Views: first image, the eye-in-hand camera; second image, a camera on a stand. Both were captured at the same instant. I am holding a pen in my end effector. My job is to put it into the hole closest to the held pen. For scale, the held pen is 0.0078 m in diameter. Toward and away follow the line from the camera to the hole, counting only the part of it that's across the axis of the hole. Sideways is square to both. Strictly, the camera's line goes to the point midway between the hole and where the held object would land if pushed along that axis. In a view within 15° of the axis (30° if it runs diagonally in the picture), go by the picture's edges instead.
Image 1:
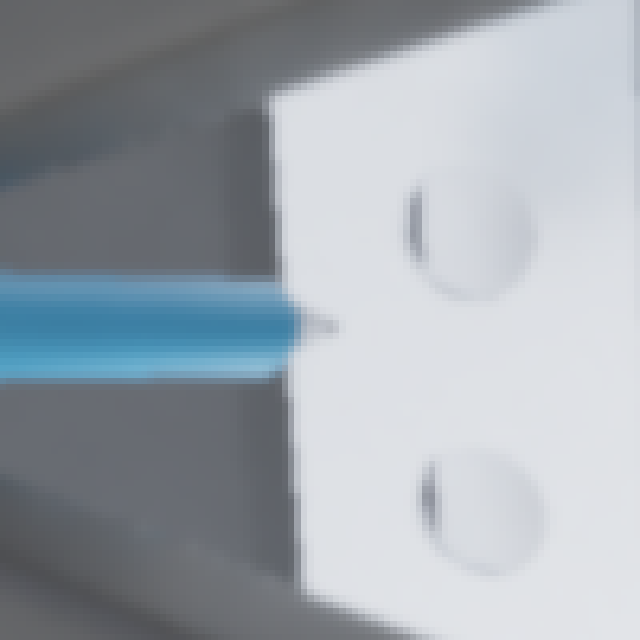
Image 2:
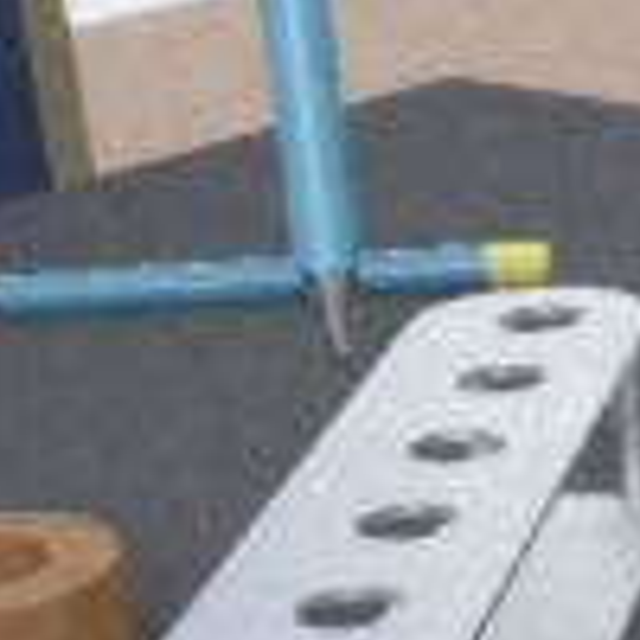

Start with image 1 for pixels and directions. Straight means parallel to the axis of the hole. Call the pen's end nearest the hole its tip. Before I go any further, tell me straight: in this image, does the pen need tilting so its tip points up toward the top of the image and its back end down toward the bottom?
Yes

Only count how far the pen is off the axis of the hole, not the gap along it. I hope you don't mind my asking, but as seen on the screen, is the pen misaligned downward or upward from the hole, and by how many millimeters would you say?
Downward, 1.4 mm

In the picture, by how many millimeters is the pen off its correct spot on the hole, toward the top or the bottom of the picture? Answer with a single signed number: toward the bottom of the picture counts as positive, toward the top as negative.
+1.4 mm

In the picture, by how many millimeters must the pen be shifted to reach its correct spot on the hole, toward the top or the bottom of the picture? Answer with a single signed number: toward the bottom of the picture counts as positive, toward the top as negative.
-1.4 mm

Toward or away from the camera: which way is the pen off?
Away from the camera

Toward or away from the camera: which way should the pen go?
Toward the camera
